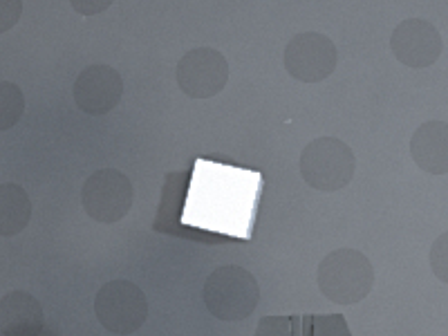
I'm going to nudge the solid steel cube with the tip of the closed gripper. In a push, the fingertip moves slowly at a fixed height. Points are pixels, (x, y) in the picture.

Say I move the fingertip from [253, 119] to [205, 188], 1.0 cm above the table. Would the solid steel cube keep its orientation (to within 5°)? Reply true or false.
false
